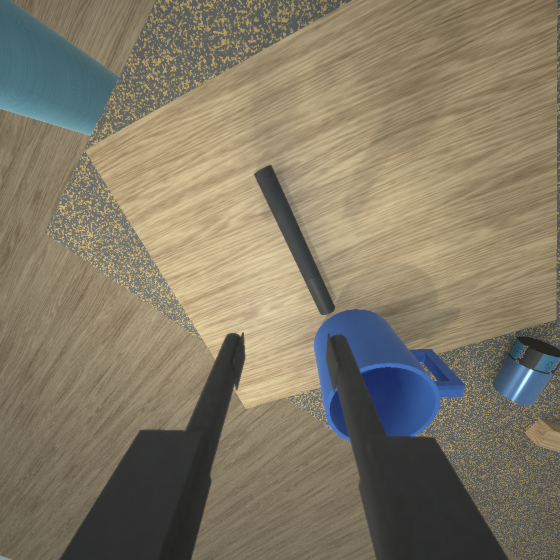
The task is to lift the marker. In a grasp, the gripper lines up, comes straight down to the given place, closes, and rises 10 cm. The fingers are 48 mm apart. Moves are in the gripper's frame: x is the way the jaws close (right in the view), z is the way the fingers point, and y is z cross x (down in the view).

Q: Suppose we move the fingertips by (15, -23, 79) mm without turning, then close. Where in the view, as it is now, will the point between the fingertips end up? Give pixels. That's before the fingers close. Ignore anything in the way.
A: (303, 268)

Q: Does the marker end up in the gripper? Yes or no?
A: No
